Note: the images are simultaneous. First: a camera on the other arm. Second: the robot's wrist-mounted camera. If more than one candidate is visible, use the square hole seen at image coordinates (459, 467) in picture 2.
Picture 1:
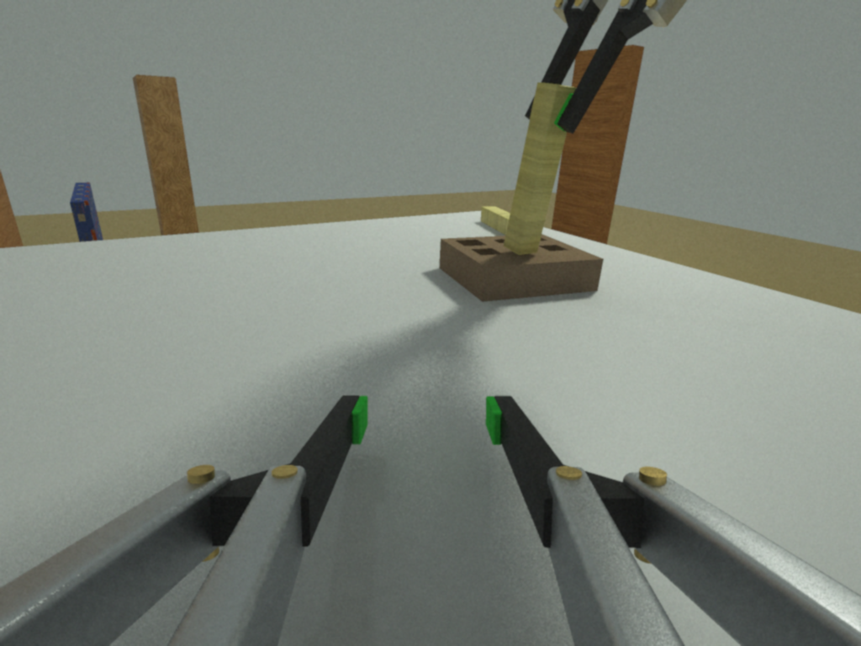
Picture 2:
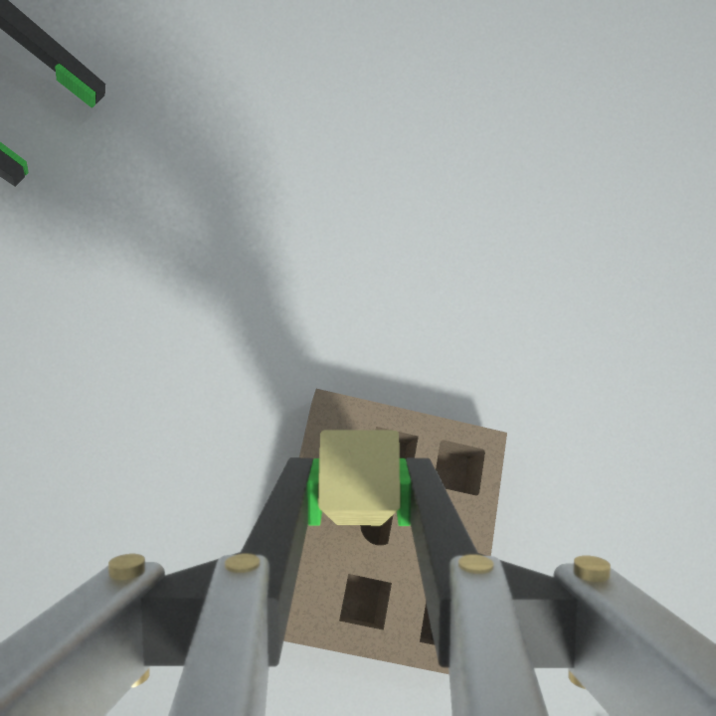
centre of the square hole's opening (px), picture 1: [470, 242]
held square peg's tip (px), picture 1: [520, 249]
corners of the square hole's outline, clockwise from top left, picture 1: [454, 240], [476, 239], [487, 245], [464, 246]
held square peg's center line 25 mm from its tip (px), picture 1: [529, 209]
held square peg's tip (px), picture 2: [359, 500]
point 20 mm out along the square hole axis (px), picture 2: [477, 459]
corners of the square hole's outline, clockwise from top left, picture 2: [440, 439], [485, 449], [479, 496], [432, 486]
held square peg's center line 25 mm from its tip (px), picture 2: [359, 495]
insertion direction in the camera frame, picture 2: [-0.14, 0.28, 0.95]
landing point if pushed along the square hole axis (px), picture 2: [358, 501]
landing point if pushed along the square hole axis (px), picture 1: [519, 253]

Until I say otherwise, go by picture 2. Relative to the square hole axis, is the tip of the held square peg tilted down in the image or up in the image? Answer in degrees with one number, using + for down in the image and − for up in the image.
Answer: 0

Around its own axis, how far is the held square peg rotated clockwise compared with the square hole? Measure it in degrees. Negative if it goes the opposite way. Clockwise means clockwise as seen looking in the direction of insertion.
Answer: -11

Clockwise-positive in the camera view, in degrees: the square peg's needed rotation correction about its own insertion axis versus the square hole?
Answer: 11°

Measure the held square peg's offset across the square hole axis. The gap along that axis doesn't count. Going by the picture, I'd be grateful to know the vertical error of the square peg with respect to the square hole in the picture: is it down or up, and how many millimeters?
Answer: Down, 11.7 mm

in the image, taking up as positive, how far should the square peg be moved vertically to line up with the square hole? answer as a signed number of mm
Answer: +11.7 mm

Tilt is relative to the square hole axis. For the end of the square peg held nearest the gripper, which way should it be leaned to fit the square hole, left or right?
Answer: right

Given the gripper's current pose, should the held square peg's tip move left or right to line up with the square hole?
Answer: right

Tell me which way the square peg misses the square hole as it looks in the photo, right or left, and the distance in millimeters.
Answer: Left, 35.1 millimeters

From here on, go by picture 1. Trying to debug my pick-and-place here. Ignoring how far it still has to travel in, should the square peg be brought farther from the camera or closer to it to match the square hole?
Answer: Farther

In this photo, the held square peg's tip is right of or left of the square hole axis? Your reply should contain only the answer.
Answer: right

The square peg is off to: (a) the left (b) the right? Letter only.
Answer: b
